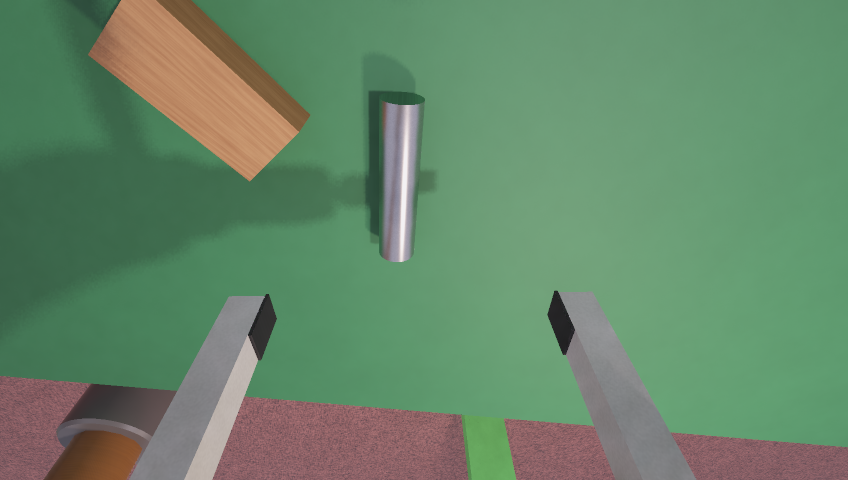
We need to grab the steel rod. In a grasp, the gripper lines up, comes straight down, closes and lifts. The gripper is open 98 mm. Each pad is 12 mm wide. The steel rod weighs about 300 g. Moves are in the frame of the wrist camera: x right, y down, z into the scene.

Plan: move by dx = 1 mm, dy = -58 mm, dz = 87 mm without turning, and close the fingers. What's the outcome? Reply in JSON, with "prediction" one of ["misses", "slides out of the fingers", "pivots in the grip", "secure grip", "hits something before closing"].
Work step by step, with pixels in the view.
Open fingertips: (335, 180) and (503, 180)
Their height above the table: 6 mm
Way in: clear.
The fingers overlap it by 17 mm from their tips.
Width at the pads: 22 mm
Once gripped, the pads press on it head-on.
Weight: about 300 g
Center of mass: (399, 184), 0 mm horizontally from the middle of where it's gripped
The pads can hold that.
Answer: {"prediction": "secure grip"}

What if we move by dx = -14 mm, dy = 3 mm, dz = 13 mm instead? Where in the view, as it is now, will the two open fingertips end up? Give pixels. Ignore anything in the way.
(249, 307) and (502, 304)

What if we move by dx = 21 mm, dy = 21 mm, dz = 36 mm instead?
(353, 337) and (570, 334)

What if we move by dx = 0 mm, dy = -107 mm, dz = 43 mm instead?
(310, 59) and (519, 60)

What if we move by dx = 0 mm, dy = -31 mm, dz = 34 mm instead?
(303, 223) and (524, 221)
